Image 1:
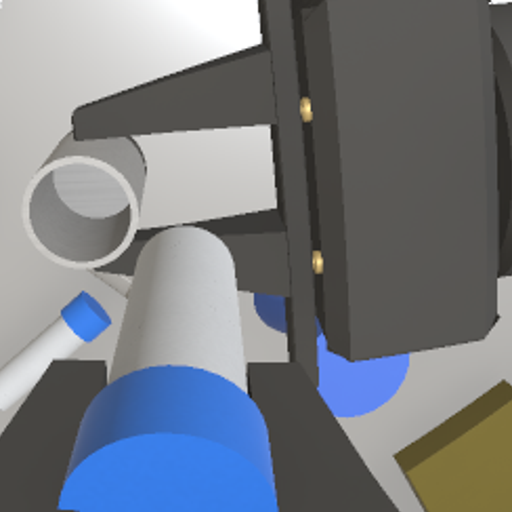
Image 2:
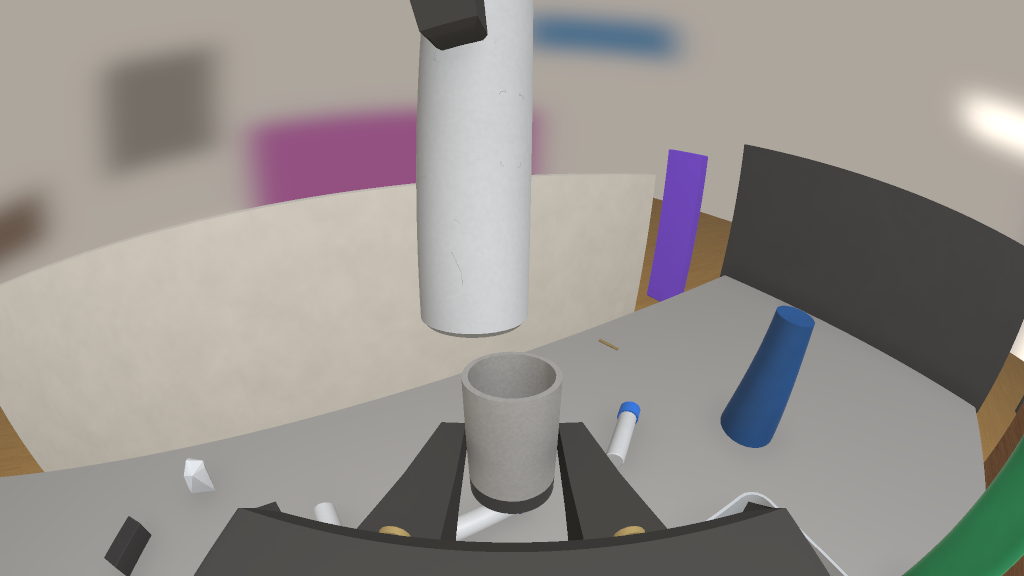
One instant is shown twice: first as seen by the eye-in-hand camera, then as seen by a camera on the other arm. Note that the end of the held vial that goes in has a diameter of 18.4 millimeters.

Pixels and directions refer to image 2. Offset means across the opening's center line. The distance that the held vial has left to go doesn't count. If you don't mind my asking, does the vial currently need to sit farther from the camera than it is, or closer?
farther

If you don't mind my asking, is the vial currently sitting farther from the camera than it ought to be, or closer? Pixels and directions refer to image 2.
closer

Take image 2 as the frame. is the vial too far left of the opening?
yes
